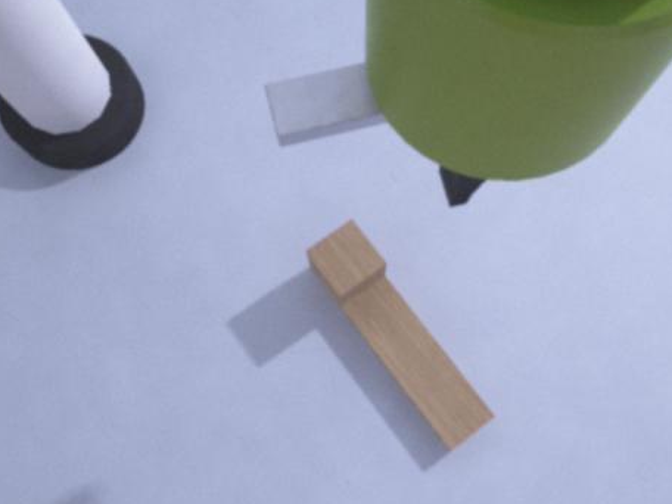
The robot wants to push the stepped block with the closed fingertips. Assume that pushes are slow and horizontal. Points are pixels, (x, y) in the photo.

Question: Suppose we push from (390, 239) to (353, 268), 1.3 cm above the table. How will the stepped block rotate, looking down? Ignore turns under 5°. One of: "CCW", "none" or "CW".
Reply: CCW
